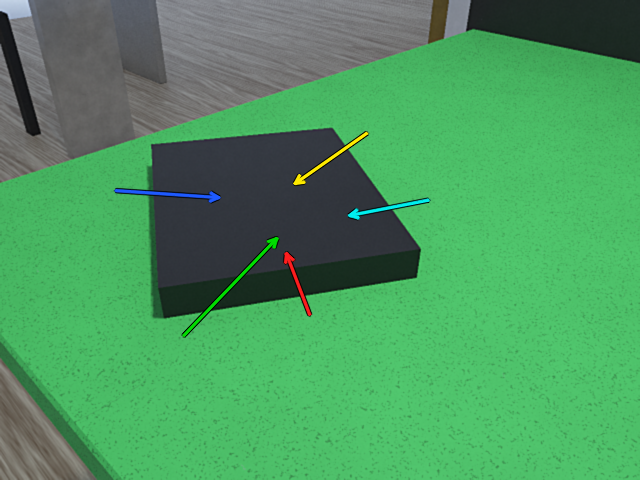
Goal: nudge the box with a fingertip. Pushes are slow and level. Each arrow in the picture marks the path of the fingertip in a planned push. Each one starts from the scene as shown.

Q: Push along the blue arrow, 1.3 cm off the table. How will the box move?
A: It slides along with almost no turn.

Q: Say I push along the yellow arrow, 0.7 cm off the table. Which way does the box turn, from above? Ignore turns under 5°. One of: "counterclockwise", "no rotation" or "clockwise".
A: counterclockwise

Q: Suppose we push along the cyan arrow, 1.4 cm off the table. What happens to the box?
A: It slides, and turns clockwise by about 10° (seen from above).
